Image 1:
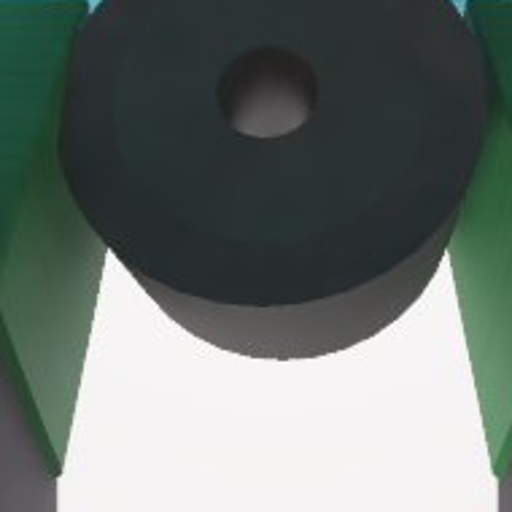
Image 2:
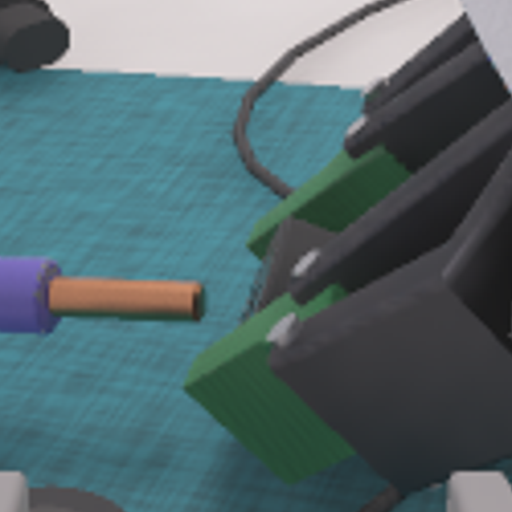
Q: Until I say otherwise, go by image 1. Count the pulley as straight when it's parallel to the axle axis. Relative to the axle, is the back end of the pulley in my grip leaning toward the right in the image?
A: No
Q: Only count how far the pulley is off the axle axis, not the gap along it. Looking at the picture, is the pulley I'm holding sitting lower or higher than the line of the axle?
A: lower
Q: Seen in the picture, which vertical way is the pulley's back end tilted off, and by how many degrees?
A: Up, 25.0°
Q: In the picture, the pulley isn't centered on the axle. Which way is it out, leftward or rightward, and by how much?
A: Rightward, 3.0 mm
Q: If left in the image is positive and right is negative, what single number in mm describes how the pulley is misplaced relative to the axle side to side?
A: -3.0 mm
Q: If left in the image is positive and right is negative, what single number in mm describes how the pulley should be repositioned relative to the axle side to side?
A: +3.0 mm
